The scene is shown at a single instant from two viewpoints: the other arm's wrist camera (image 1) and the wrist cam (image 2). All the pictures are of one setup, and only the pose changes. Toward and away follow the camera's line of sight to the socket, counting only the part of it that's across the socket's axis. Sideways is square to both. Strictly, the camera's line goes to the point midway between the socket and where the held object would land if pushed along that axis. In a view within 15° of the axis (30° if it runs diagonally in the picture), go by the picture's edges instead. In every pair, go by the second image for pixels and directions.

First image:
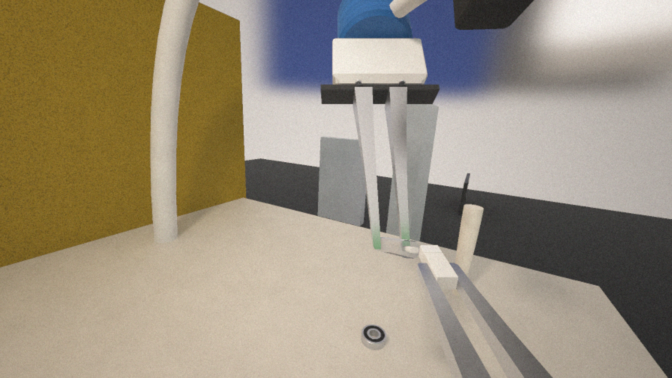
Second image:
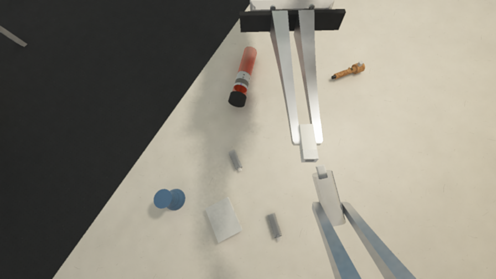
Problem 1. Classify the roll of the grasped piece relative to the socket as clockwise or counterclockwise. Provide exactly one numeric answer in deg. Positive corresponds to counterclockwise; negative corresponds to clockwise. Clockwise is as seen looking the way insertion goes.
9
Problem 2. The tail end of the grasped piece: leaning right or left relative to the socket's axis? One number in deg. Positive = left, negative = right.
-6
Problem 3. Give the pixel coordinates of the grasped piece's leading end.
(319, 165)
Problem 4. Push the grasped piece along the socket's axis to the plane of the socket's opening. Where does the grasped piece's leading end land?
(319, 161)
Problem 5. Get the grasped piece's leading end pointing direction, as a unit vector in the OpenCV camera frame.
[-0.27, -0.96, -0.04]
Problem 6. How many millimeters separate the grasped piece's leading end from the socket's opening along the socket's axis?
2.8 mm

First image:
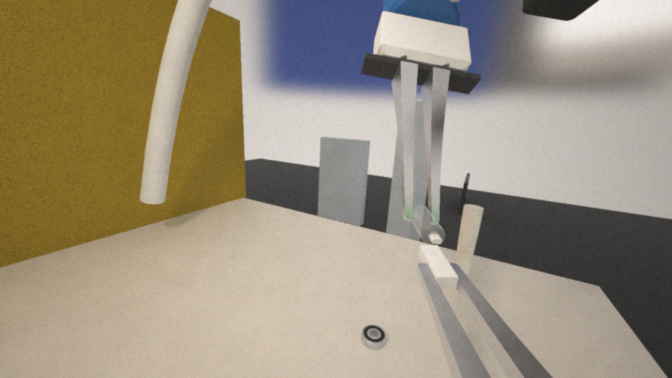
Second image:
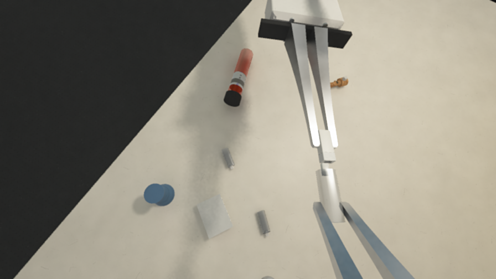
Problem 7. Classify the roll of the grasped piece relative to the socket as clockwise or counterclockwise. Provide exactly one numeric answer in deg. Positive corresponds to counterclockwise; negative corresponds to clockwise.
3
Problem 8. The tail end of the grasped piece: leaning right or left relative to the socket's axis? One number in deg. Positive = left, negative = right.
0
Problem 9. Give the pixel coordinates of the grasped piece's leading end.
(324, 163)
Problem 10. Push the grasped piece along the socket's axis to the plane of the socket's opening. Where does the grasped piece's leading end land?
(323, 159)
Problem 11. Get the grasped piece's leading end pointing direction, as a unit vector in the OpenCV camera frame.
[0.01, -0.90, 0.43]
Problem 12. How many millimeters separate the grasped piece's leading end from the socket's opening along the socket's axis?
2.9 mm

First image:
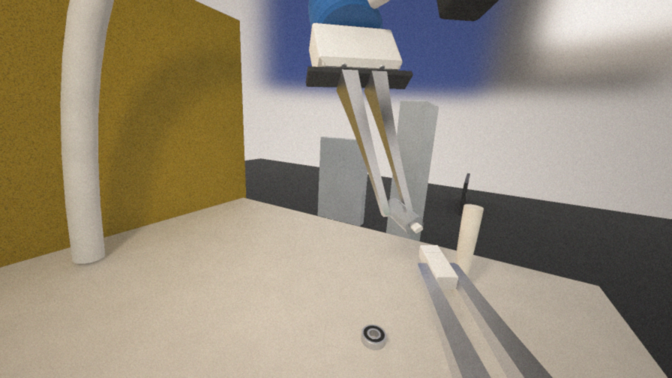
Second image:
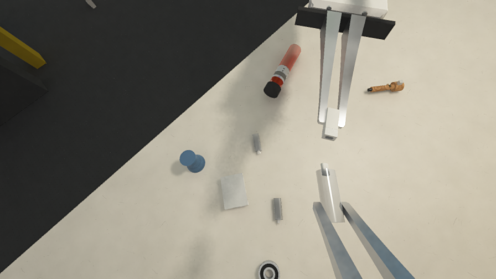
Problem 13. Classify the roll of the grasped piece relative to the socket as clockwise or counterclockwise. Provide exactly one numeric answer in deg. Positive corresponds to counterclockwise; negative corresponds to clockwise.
-26
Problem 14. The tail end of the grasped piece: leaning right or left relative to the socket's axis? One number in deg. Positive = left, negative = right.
-15
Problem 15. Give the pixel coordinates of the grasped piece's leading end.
(324, 163)
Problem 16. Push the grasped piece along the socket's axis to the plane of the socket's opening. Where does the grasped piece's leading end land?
(327, 137)
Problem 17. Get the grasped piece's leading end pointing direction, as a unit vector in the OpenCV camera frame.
[0.01, -0.90, 0.43]
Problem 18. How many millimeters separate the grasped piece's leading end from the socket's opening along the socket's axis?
21.1 mm

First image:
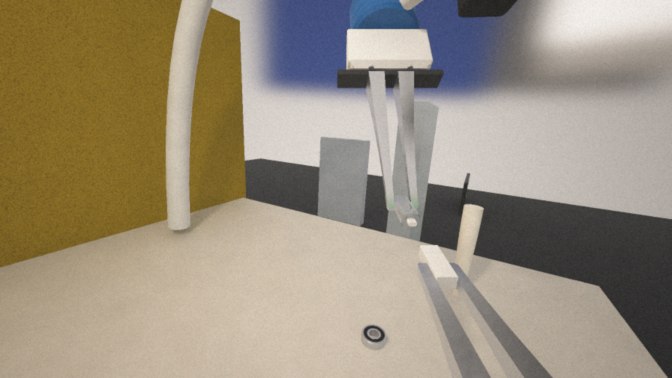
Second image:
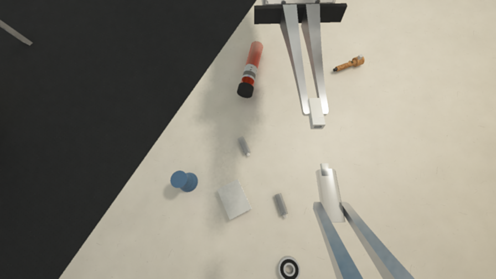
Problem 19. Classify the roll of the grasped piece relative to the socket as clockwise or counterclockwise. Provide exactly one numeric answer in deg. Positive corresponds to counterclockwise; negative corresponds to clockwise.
0
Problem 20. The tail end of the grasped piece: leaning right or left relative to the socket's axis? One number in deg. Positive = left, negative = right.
0
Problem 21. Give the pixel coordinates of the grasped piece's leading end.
(324, 163)
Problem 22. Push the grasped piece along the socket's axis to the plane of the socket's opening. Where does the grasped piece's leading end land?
(317, 126)
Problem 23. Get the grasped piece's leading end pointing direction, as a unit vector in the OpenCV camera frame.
[0.01, -0.90, 0.43]
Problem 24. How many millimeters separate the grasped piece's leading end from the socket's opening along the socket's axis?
28.7 mm

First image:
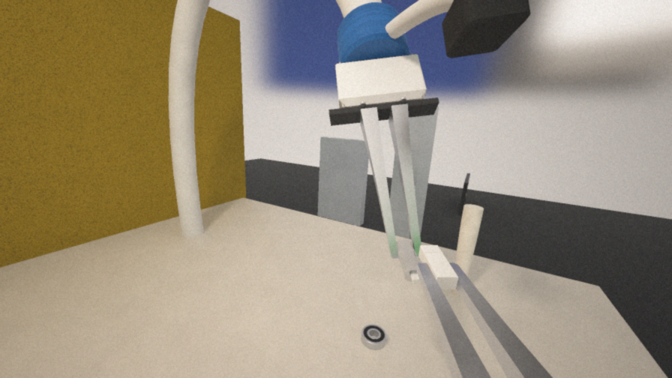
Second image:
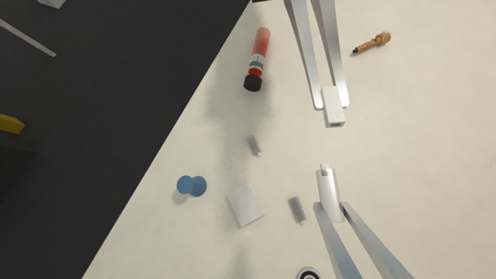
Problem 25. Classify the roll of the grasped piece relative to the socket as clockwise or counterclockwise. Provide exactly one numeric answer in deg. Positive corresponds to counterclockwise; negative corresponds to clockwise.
-1
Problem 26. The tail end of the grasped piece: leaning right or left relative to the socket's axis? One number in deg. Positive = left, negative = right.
0
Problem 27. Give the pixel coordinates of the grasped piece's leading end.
(324, 163)
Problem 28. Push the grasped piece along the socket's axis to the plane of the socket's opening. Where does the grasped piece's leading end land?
(321, 145)
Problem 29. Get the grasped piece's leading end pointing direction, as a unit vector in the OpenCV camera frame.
[0.01, -0.90, 0.43]
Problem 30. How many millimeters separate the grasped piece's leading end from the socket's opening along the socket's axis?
13.6 mm

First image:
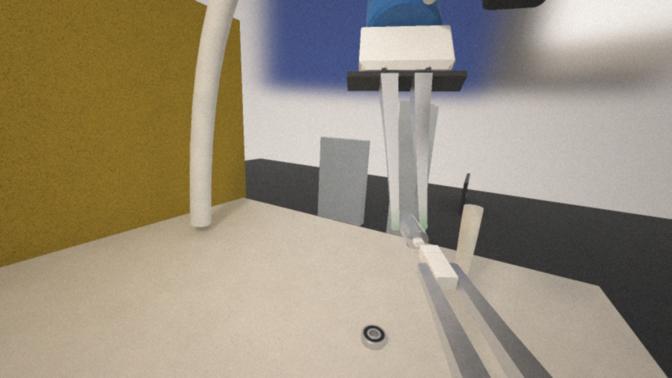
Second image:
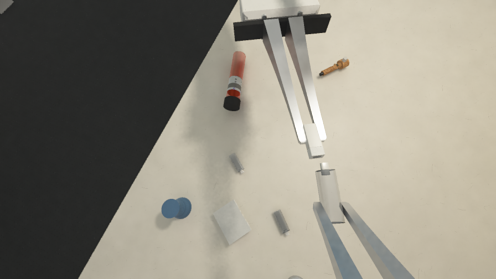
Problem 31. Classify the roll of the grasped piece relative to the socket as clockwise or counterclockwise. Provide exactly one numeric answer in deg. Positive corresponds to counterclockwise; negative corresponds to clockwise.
-4
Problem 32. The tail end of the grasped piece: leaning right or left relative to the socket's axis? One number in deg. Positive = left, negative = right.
6
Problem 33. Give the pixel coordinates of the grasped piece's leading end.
(323, 163)
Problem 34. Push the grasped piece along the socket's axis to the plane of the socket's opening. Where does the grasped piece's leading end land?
(321, 156)
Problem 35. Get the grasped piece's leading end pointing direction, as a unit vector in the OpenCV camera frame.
[-0.05, -0.95, 0.30]
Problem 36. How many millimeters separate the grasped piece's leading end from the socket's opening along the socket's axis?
5.0 mm
